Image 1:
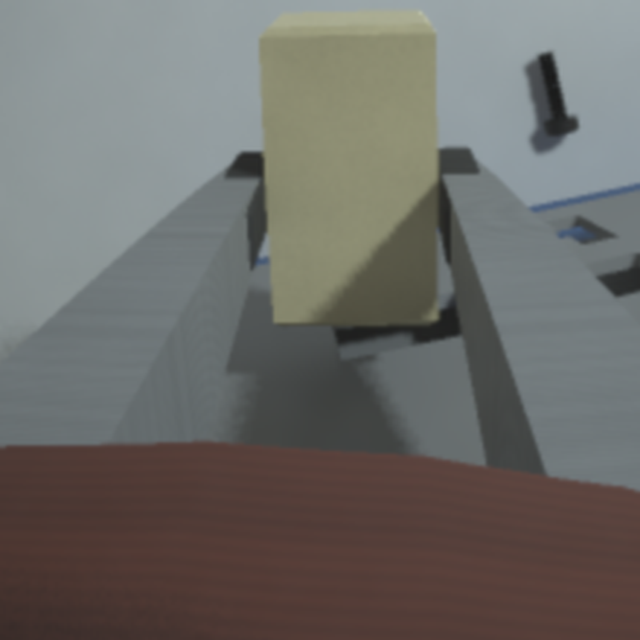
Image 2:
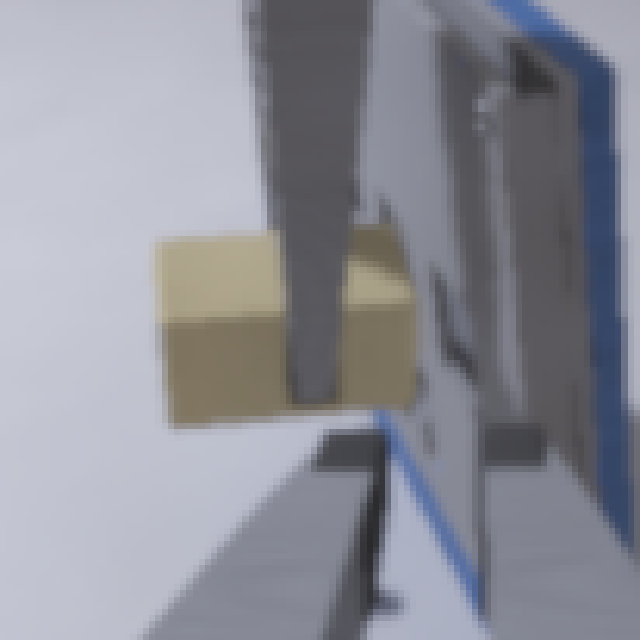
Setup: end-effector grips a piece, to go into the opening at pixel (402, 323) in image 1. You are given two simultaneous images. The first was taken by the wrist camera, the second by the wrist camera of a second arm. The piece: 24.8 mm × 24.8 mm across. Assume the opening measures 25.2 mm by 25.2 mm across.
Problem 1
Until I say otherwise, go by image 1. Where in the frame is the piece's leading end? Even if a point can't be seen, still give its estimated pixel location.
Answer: [357, 297]
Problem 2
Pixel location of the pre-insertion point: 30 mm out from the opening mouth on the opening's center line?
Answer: [376, 163]
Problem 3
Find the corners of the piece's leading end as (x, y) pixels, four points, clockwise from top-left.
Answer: [294, 273], [422, 270], [429, 323], [282, 326]
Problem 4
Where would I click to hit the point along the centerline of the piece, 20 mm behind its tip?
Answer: [353, 180]
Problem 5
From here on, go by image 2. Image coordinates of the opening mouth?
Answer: [454, 341]
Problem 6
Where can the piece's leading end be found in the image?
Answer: [407, 313]
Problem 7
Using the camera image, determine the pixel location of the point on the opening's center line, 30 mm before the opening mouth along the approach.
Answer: [308, 379]
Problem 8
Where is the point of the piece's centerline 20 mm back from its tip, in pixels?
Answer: [300, 322]
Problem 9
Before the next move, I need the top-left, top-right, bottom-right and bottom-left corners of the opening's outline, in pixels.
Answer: [429, 258], [470, 316], [481, 426], [441, 363]
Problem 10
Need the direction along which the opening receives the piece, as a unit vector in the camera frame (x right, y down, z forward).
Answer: [0.94, -0.24, 0.24]
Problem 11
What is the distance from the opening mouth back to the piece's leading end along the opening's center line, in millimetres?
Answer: 10.9
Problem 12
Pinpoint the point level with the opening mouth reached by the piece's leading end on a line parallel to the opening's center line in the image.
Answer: [462, 300]
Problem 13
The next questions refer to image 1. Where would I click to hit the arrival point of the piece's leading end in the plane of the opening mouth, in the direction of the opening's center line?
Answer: [368, 358]
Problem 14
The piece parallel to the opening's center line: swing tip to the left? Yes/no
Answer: no
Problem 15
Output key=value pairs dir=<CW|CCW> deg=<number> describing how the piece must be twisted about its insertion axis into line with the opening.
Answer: dir=CCW deg=8.5
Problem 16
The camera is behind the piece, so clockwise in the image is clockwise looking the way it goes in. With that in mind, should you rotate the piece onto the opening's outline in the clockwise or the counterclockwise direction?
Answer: Rotate it in the counterclockwise direction.
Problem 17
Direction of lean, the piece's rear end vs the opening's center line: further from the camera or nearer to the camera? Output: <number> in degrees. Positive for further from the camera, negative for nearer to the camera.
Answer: -6.0
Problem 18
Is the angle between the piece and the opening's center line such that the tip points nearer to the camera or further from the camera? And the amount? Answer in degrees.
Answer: 6.0° further
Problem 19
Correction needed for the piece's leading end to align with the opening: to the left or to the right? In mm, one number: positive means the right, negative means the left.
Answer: 7.0
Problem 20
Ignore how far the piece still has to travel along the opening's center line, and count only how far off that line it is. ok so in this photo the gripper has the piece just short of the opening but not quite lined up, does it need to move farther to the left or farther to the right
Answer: farther to the right
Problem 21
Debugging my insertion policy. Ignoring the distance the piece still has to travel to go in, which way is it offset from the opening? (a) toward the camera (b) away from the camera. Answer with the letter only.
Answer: a
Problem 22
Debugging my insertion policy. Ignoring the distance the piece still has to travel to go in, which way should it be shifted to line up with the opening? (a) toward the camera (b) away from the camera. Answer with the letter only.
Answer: b
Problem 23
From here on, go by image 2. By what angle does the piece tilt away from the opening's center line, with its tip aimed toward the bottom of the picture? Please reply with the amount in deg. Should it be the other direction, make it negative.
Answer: 9.3
